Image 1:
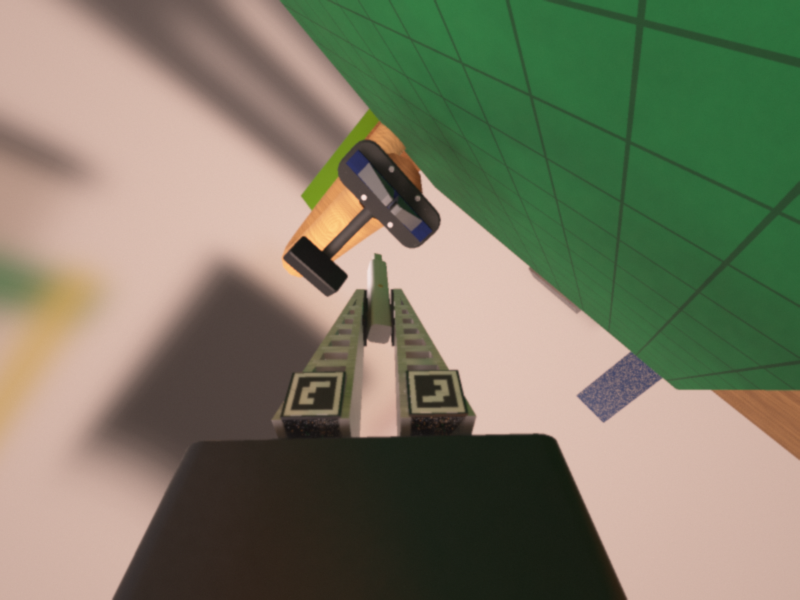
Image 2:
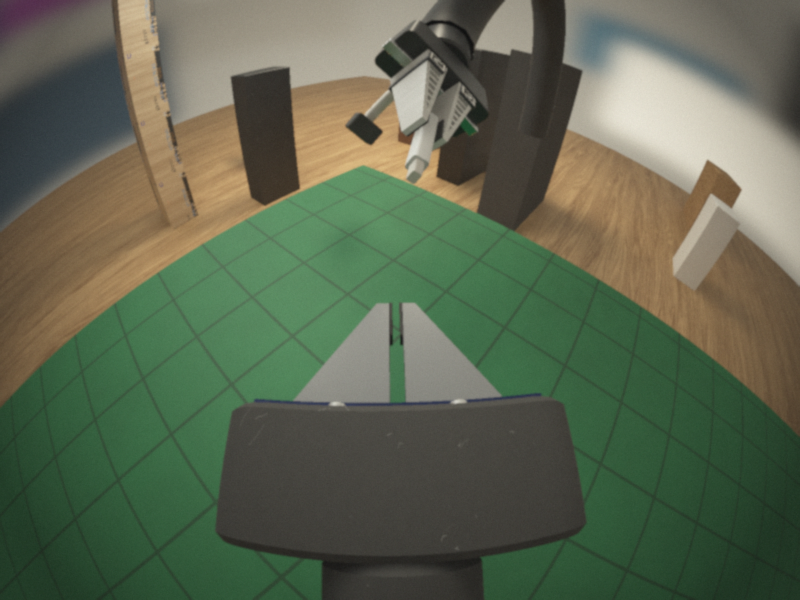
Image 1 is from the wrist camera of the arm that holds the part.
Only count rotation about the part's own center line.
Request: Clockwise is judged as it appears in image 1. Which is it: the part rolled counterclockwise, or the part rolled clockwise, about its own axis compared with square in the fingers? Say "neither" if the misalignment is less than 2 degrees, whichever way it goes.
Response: clockwise
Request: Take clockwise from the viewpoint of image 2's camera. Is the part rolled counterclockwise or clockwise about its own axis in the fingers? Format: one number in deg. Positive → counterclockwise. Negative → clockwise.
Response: 15
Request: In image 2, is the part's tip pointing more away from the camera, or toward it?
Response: toward
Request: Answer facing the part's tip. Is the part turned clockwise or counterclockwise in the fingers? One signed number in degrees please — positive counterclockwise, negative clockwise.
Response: 15
